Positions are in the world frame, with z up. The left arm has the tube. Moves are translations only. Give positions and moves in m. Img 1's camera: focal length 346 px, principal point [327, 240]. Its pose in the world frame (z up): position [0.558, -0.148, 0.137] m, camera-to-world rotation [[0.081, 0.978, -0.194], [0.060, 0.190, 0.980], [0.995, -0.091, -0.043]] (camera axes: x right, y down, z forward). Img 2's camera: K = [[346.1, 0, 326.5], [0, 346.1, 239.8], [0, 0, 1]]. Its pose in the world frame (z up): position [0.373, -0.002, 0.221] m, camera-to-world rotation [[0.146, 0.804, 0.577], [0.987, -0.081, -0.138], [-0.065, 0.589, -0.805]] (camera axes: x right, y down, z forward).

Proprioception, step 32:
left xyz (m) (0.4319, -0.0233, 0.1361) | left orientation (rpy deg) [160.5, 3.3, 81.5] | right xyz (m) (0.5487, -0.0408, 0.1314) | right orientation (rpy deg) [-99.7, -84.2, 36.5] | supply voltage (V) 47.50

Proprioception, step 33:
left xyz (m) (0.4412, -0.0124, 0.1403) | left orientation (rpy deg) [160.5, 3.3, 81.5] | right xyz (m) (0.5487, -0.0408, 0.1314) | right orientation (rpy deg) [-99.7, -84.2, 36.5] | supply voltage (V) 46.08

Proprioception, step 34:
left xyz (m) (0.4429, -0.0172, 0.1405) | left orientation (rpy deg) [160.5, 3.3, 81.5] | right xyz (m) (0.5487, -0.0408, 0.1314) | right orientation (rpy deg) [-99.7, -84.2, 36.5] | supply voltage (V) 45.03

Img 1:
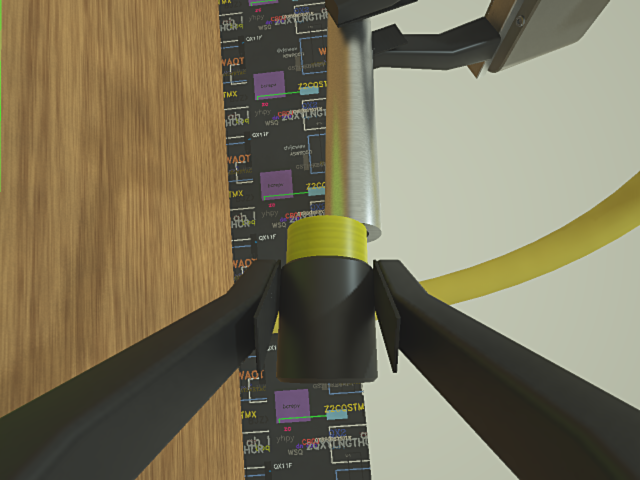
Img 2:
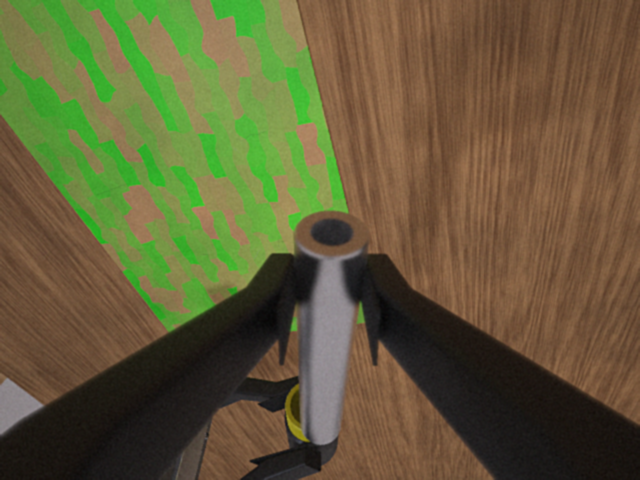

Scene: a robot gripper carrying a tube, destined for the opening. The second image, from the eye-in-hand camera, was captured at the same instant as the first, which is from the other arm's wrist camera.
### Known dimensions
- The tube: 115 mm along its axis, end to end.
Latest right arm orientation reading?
[-99.7, -84.2, 36.5]

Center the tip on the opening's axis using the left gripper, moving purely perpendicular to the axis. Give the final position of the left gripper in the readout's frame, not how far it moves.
(0.4415, -0.0224, 0.1322)

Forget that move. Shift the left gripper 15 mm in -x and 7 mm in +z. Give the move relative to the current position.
(-0.0150, 0.0000, 0.0070)
